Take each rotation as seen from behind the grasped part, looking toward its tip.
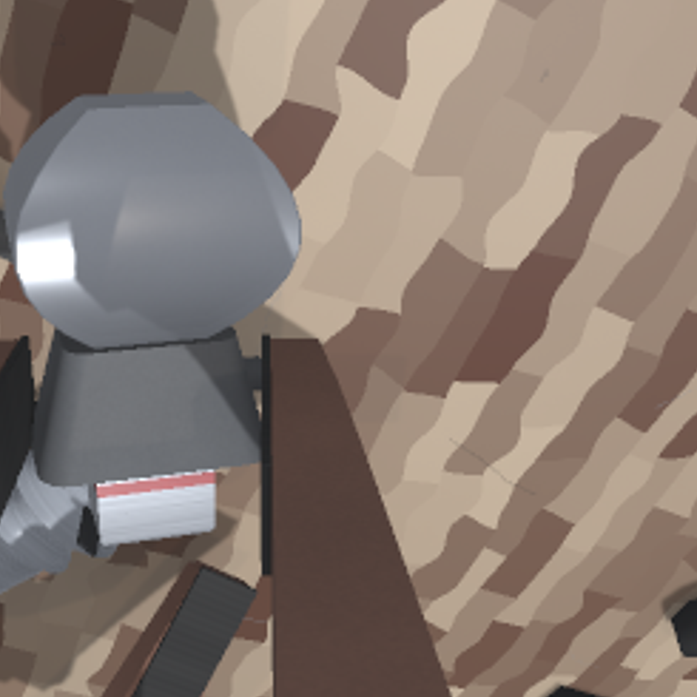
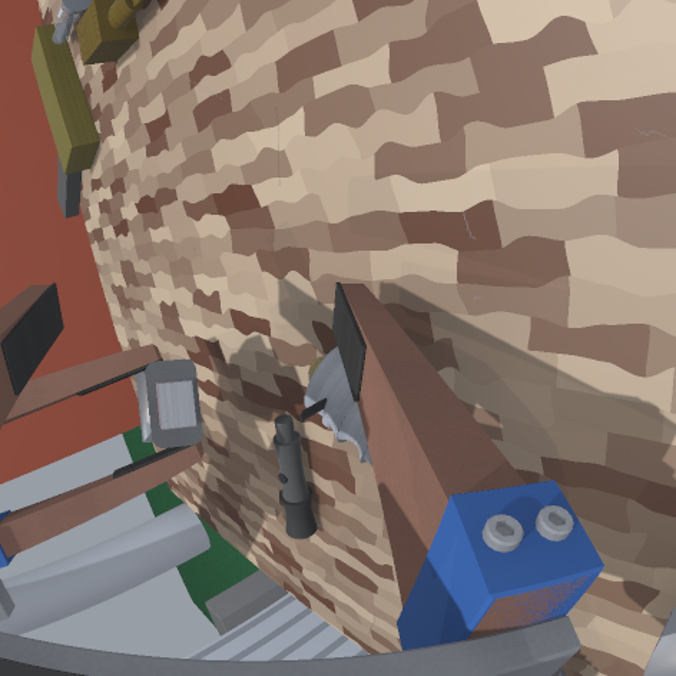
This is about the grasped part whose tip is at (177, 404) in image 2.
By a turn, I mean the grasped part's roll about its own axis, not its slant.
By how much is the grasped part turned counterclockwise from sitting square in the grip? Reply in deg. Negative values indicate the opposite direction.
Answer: 17
